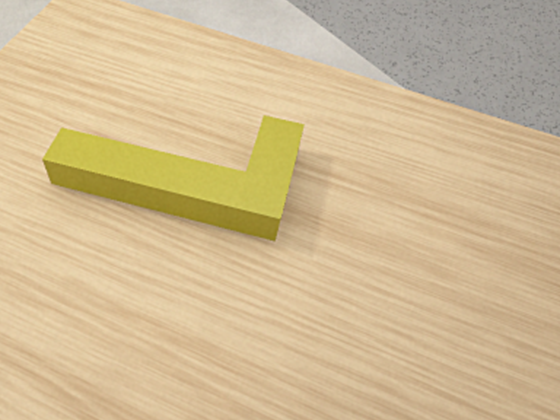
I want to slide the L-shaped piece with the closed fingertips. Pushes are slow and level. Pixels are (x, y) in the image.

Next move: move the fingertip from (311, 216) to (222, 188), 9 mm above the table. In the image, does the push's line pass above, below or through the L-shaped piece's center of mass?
Through it

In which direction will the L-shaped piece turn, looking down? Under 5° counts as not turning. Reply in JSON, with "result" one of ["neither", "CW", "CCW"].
{"result": "neither"}
